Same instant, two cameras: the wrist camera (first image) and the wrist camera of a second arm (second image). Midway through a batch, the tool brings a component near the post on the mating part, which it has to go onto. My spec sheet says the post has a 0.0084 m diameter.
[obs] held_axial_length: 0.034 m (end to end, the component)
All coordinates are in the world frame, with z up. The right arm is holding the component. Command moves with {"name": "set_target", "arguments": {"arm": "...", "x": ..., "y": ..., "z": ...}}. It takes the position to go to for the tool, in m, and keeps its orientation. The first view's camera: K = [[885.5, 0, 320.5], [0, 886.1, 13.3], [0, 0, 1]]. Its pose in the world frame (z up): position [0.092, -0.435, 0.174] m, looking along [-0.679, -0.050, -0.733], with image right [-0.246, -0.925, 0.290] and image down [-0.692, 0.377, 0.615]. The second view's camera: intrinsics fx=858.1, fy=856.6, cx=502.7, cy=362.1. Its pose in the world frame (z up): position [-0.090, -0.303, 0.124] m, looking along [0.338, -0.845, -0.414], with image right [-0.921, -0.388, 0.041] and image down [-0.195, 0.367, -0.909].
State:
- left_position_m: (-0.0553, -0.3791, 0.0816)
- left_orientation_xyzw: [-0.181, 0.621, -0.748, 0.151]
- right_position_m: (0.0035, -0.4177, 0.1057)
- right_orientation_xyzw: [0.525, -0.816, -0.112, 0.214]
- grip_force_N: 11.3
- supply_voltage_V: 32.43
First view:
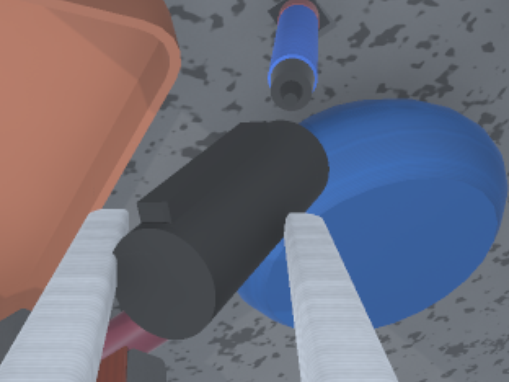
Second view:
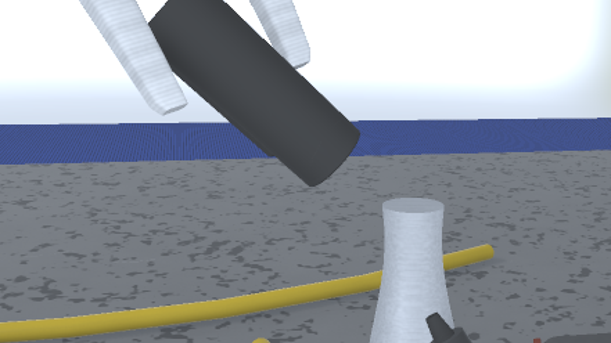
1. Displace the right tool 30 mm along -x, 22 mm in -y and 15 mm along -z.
{"name": "set_target", "arguments": {"arm": "right", "x": -0.0265, "y": -0.4397, "z": 0.0907}}
